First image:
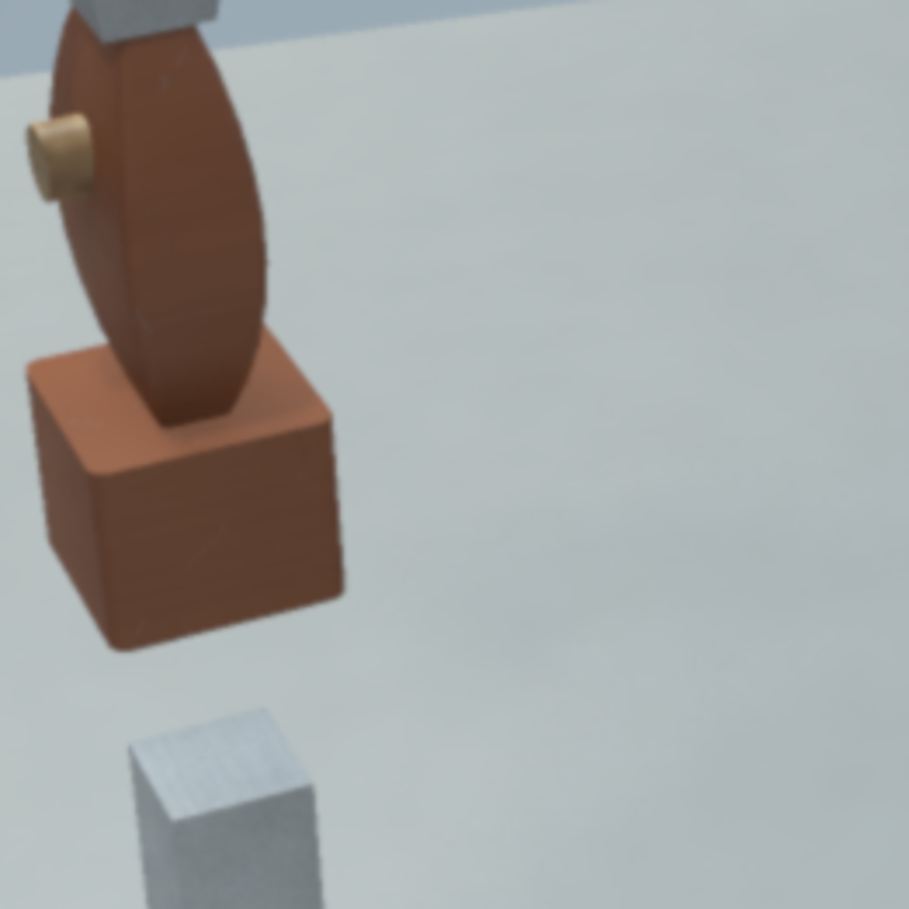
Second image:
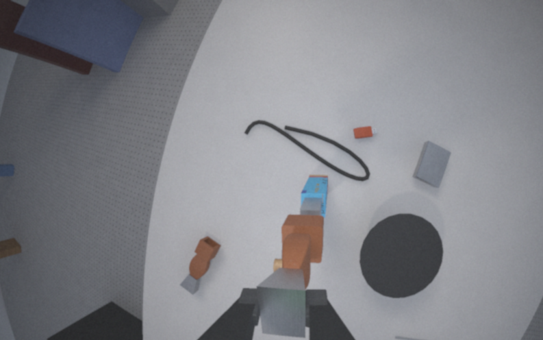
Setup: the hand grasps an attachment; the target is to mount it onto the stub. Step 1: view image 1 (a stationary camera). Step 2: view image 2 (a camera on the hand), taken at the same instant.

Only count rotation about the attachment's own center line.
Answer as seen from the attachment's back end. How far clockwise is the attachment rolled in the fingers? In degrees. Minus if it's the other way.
0
